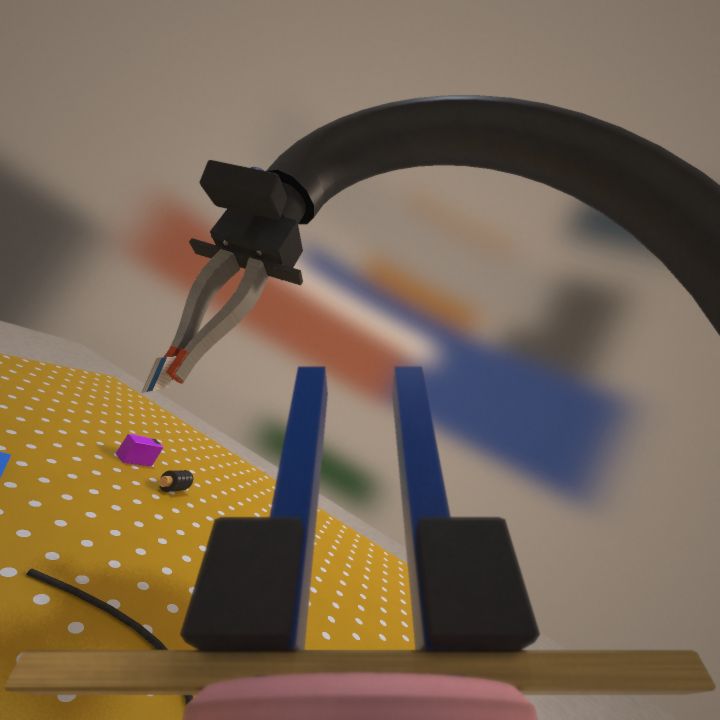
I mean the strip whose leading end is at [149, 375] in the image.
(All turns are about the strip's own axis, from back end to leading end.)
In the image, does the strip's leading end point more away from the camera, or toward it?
toward
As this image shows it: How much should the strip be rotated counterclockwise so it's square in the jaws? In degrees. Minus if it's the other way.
10.6
